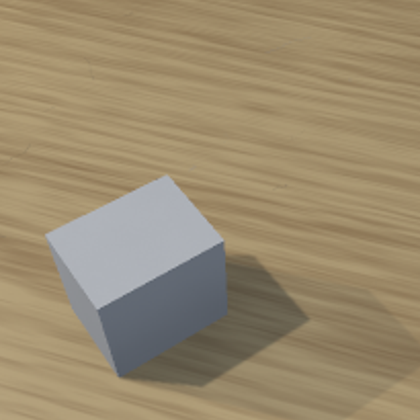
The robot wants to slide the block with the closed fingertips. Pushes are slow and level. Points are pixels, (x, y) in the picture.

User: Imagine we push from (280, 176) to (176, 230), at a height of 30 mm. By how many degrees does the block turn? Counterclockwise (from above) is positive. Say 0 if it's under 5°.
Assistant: 0
